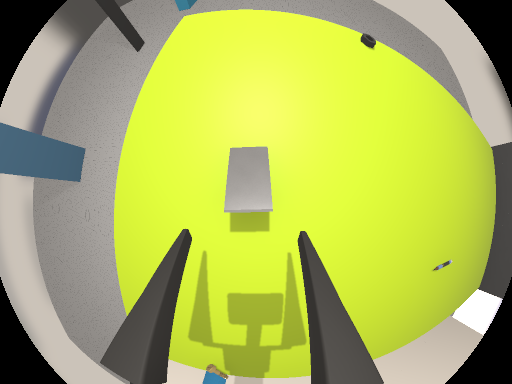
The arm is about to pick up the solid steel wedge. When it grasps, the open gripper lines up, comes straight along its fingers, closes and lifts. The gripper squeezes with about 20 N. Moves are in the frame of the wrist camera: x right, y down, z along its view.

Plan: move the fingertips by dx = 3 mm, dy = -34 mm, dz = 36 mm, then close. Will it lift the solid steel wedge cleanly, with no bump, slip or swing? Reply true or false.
true

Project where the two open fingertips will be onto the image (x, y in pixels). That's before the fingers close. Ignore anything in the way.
[206, 187] and [292, 187]

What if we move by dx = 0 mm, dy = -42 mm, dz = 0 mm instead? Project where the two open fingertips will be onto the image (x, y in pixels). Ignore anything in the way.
[189, 174] and [299, 174]

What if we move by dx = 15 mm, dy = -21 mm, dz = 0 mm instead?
[209, 205] and [320, 205]

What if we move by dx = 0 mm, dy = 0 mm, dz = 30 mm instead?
[202, 225] and [290, 226]

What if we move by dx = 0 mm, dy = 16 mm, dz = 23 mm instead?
[201, 245] and [291, 247]
